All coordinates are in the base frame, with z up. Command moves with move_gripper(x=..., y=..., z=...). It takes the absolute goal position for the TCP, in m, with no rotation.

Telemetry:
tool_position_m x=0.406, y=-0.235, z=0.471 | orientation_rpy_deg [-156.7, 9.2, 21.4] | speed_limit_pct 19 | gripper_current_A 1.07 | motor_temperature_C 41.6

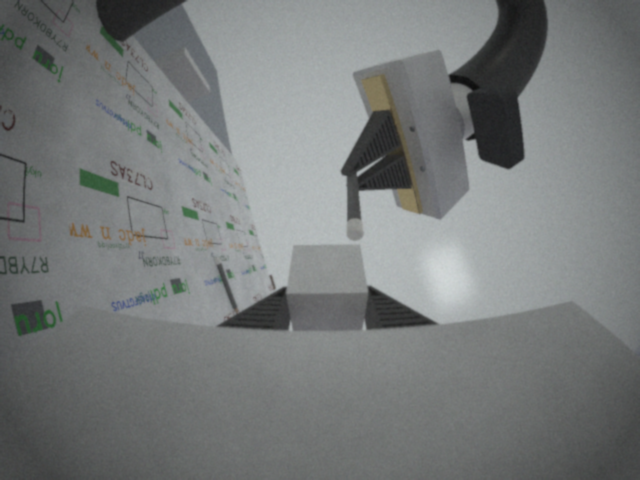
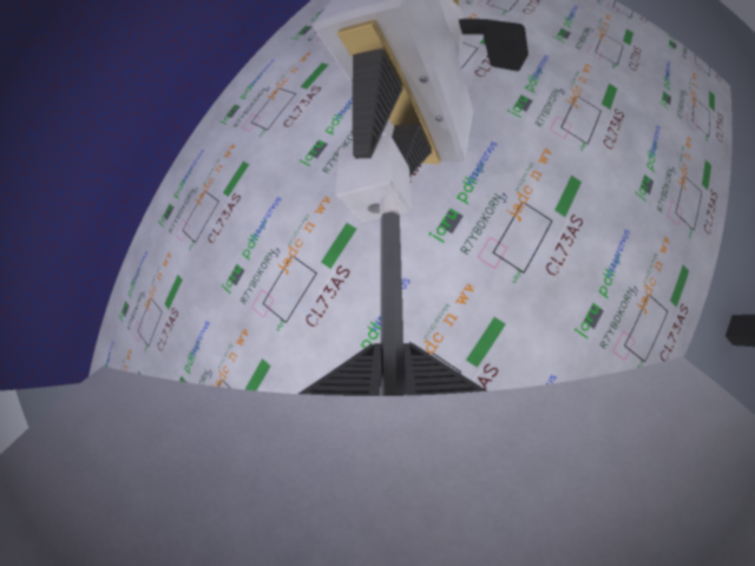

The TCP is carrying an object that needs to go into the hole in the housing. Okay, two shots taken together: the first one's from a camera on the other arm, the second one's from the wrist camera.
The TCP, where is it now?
x=0.406, y=-0.235, z=0.471

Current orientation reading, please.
[-156.7, 9.2, 21.4]
